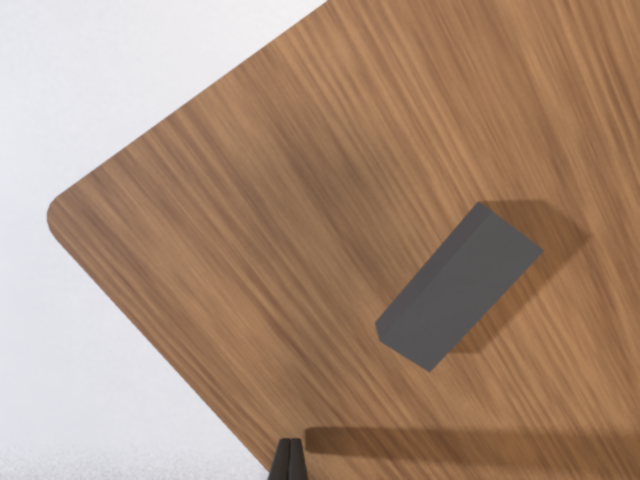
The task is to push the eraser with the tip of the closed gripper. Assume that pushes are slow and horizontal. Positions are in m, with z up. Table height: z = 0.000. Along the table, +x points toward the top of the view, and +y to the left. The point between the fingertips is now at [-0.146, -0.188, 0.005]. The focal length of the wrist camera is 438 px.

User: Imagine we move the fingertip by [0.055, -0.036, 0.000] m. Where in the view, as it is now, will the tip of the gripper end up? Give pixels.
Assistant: [405, 307]

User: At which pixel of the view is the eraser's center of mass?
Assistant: [453, 289]

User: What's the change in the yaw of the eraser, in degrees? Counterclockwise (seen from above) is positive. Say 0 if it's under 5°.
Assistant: -13

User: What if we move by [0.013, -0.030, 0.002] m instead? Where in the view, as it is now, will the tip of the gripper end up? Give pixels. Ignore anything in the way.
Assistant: [378, 422]
